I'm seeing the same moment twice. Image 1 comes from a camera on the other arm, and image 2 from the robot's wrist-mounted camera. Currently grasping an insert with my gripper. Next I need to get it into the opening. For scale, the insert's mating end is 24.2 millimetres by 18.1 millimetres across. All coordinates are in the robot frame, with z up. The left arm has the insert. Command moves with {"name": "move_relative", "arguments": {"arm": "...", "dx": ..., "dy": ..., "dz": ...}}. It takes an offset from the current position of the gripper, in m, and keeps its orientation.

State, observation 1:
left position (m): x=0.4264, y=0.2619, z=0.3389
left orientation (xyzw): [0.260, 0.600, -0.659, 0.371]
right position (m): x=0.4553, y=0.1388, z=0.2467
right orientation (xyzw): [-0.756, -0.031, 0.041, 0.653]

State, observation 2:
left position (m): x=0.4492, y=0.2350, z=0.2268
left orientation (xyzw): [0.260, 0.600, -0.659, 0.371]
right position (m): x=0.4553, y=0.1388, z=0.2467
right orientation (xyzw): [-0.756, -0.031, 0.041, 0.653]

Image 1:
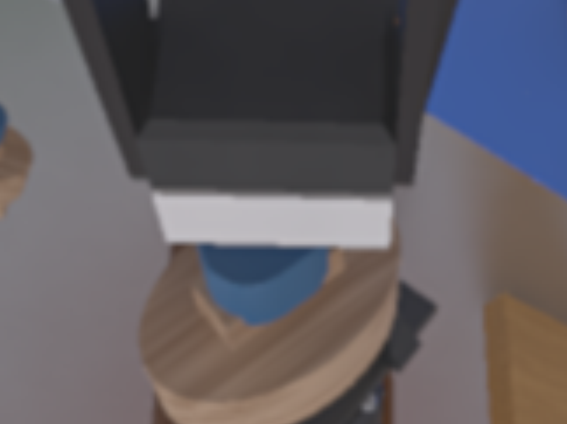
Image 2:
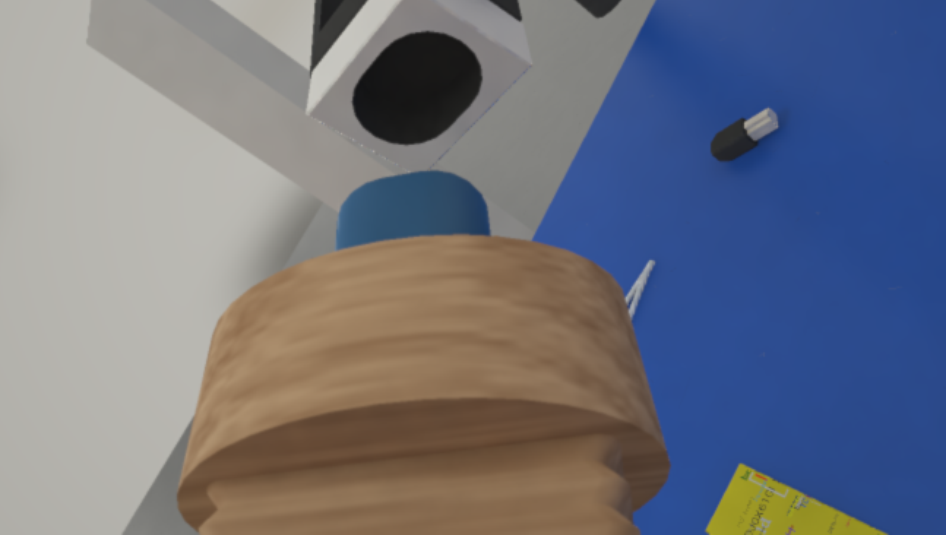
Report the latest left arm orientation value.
[0.260, 0.600, -0.659, 0.371]
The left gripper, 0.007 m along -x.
{"name": "move_relative", "arguments": {"arm": "left", "dx": -0.0070, "dy": 0.0000, "dz": 0.0000}}
